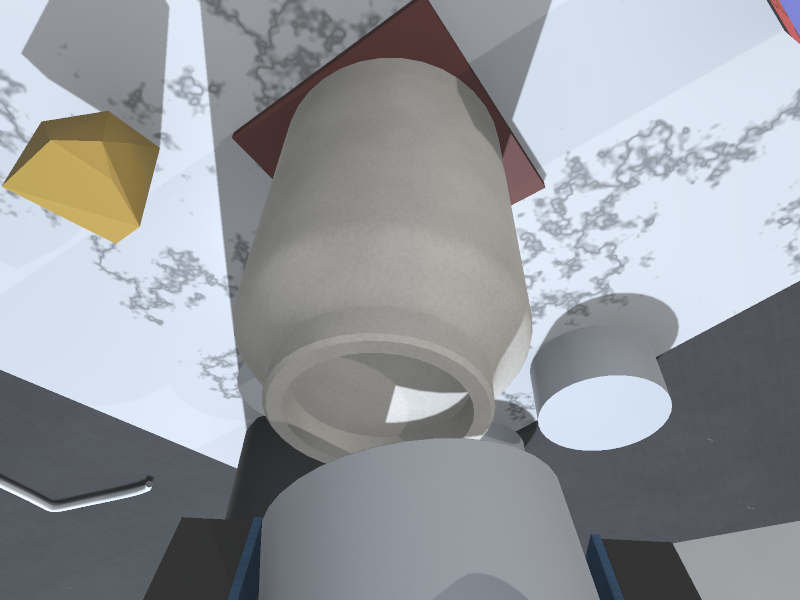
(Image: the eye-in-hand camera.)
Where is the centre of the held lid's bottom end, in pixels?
(413, 521)
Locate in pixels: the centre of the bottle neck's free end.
(378, 415)
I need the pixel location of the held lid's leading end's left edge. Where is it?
(262, 538)
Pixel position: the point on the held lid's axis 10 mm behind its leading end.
(421, 571)
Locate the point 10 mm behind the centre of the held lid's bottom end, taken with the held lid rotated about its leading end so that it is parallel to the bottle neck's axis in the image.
(413, 571)
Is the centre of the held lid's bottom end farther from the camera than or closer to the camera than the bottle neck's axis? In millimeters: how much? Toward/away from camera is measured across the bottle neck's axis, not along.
0 mm
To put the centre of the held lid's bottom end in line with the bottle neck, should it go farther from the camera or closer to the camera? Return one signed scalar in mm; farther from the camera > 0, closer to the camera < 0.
0
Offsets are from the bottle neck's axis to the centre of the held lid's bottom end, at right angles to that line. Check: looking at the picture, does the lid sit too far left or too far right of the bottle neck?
Too far right
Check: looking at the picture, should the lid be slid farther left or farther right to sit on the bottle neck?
Farther left
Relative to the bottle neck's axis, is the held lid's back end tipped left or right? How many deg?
Right, 8°
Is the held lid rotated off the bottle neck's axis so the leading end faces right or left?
Left
